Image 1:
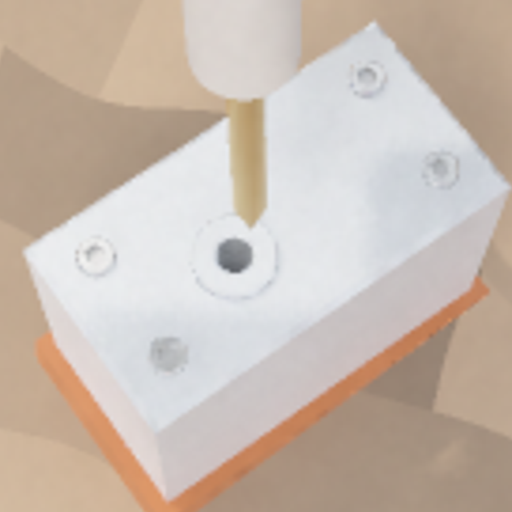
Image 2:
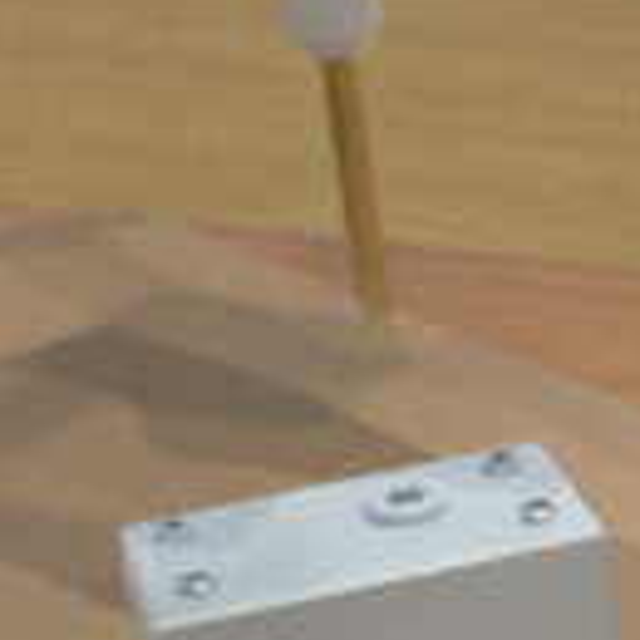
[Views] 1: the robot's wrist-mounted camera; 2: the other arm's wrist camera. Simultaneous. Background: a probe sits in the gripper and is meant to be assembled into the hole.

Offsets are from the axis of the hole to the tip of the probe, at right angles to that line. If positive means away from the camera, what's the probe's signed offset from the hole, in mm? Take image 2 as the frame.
+3.2 mm

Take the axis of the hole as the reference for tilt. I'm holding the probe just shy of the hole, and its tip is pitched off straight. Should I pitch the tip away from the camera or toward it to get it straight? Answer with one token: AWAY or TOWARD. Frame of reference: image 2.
TOWARD

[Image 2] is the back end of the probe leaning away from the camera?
no
